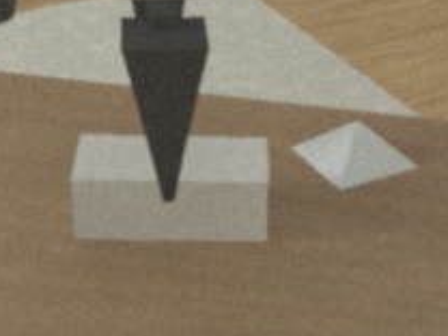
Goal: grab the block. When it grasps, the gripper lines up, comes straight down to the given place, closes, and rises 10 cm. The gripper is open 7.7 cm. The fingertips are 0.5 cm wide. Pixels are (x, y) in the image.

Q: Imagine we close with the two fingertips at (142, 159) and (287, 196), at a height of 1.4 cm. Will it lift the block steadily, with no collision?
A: No.
